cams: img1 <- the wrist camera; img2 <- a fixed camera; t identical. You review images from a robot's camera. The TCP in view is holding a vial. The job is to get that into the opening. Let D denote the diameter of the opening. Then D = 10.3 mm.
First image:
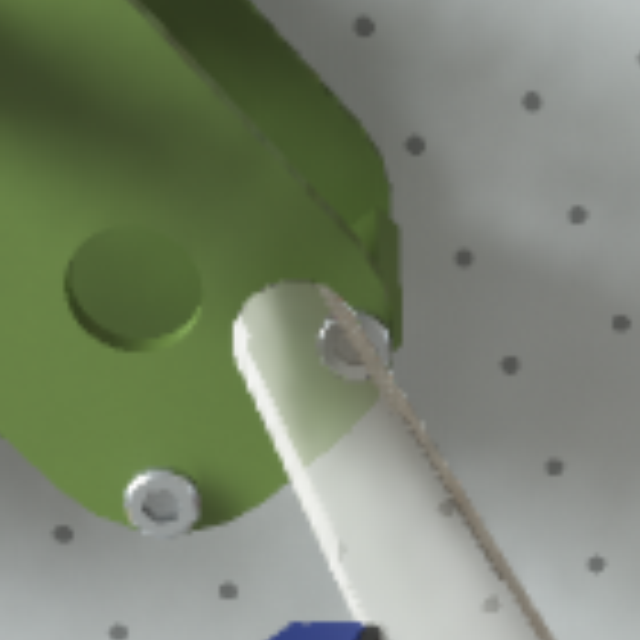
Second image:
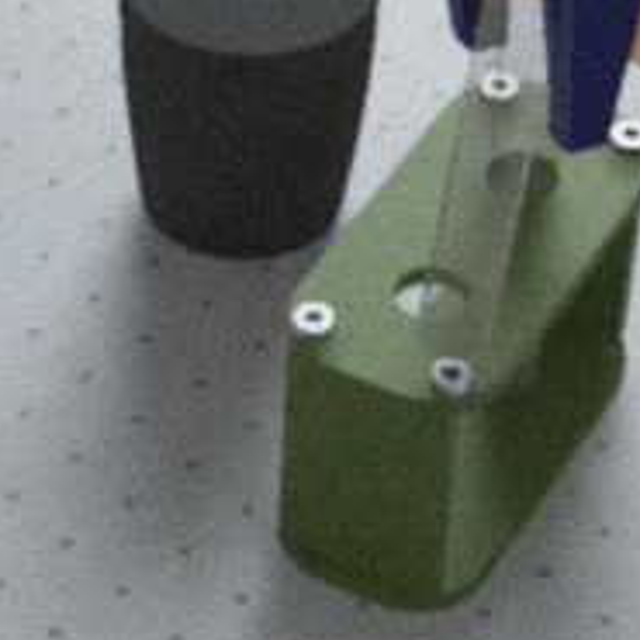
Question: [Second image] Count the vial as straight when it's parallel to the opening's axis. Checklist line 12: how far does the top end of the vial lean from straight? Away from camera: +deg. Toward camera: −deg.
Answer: -11°
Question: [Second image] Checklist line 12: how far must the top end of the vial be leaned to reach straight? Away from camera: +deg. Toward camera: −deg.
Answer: 11°
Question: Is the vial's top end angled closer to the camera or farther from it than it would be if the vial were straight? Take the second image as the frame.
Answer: It's angled closer to the camera.
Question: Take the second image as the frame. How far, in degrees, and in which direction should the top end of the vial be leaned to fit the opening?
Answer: 4° to the left
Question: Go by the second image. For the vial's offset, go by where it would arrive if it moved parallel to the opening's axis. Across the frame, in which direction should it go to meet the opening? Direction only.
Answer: left
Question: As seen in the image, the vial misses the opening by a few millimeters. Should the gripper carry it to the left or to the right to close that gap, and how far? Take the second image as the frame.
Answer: To the left, 3.2 mm
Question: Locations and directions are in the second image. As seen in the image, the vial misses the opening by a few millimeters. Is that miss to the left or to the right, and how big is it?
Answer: To the right, 3.2 mm
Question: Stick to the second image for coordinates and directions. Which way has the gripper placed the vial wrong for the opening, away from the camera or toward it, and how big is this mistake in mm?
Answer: Toward the camera, 12.0 mm.
